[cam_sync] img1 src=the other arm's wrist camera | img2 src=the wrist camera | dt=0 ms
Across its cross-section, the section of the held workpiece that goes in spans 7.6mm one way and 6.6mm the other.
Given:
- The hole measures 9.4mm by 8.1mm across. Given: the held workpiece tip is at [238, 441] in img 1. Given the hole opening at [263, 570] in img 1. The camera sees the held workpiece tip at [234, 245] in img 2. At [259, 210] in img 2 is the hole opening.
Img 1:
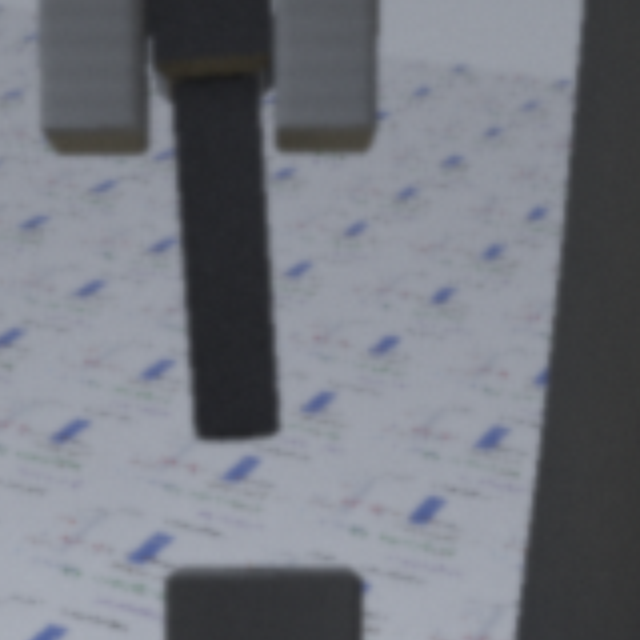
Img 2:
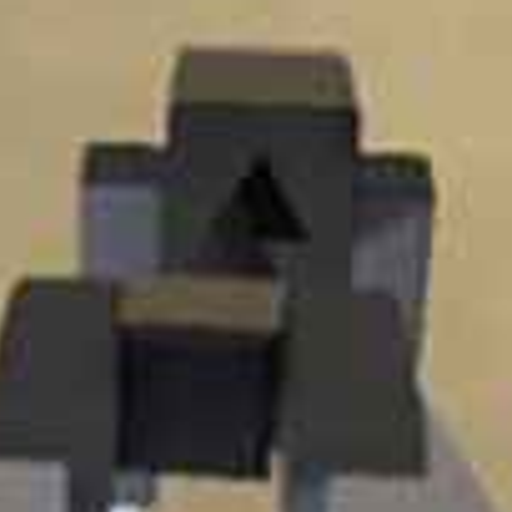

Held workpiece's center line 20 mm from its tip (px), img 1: [223, 203]
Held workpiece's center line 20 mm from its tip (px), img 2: [218, 310]
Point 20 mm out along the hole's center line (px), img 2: [262, 277]
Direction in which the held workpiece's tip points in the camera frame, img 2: [0.11, -0.33, 0.94]
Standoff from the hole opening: 11.2 mm
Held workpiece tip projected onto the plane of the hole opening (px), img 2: [234, 209]
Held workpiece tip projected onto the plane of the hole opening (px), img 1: [238, 570]
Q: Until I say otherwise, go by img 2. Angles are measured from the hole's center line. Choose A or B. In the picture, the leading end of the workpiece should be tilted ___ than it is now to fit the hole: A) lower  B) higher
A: B
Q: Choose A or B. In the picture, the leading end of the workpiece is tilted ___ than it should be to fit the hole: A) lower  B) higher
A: A
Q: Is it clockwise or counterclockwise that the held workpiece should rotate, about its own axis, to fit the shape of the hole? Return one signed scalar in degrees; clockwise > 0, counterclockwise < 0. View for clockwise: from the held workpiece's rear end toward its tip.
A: 0
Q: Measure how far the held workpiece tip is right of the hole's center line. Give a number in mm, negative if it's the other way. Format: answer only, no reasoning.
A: -2.2
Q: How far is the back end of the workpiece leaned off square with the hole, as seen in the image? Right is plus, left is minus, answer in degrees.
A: -3°
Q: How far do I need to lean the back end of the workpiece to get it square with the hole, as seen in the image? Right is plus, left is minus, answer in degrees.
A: 3°
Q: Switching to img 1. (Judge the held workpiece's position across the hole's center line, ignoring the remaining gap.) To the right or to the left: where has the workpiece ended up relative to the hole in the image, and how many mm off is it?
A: To the left, 2.2 mm
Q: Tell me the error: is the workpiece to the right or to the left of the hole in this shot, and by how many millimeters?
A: To the left, 2.2 millimeters
